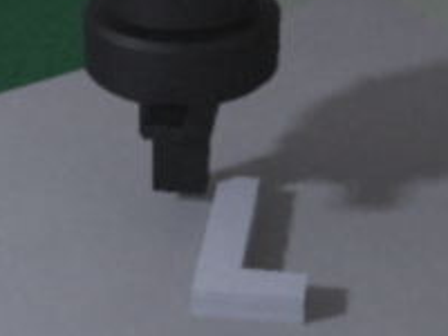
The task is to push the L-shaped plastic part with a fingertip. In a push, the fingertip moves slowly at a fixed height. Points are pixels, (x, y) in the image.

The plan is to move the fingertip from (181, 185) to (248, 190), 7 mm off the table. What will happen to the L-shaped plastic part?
It slides, and turns clockwise by about 20° (seen from above).

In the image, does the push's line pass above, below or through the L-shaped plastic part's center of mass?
Above it

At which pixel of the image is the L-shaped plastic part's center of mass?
(236, 254)

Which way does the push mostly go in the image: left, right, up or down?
right
